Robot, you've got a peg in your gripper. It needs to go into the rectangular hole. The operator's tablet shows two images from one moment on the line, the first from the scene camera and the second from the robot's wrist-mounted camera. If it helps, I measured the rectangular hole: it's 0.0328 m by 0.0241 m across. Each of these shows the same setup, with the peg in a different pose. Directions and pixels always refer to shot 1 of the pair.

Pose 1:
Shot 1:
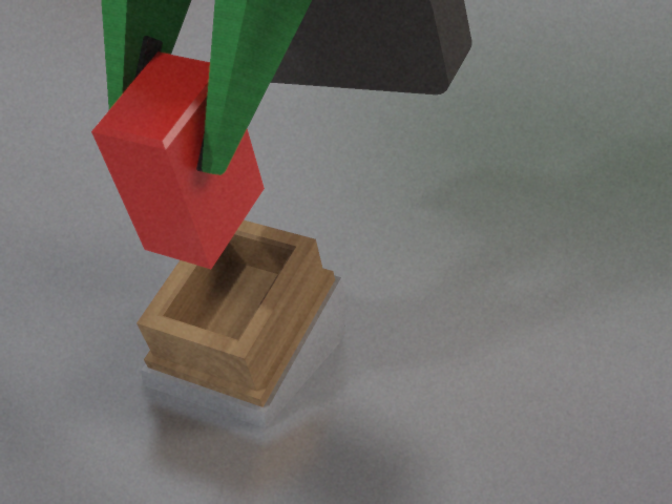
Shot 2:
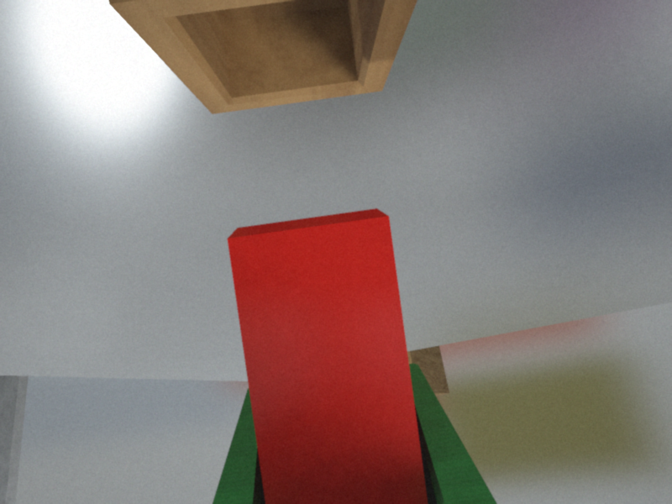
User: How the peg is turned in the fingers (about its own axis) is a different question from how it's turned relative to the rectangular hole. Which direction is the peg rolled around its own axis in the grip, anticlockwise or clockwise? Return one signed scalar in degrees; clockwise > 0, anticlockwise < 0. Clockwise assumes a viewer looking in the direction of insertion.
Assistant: 0

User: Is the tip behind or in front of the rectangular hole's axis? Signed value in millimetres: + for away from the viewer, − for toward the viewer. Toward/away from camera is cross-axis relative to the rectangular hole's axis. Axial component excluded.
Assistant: 0.0

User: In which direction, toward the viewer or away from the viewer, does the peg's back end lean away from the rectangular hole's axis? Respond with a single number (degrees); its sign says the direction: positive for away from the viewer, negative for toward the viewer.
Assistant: 0
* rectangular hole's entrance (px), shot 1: (227, 280)
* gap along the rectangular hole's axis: 24.7 mm

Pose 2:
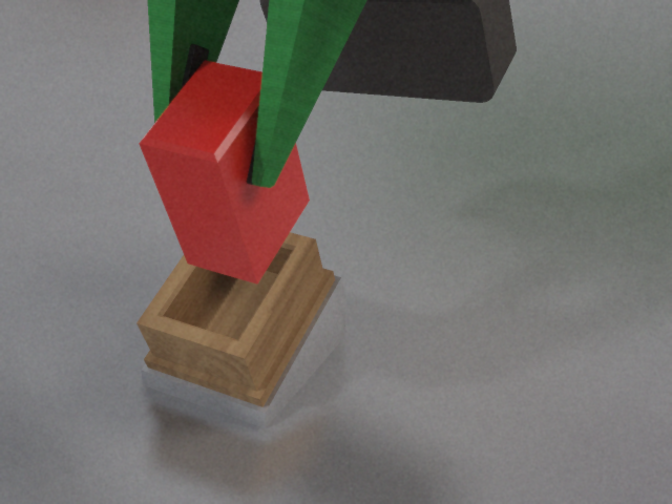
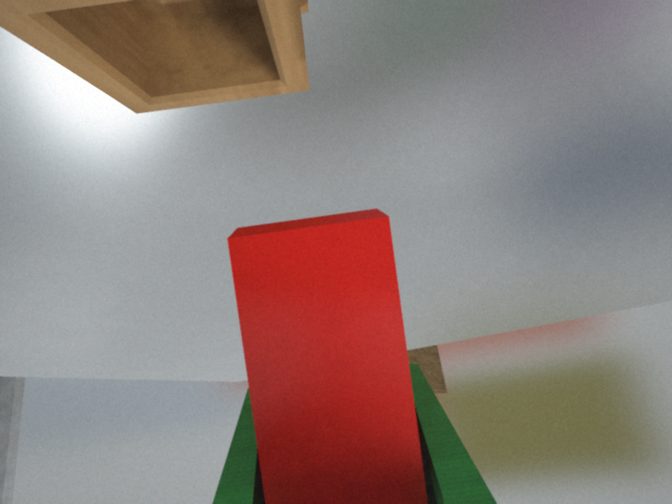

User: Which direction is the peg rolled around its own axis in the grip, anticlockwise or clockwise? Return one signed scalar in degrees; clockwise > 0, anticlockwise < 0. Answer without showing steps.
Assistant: 0

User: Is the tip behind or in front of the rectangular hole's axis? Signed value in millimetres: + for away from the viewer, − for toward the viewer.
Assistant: -10.9

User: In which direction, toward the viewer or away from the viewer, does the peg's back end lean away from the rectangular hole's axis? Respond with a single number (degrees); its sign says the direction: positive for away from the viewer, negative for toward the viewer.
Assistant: 0
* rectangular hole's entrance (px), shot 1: (227, 280)
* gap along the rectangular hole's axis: 26.3 mm
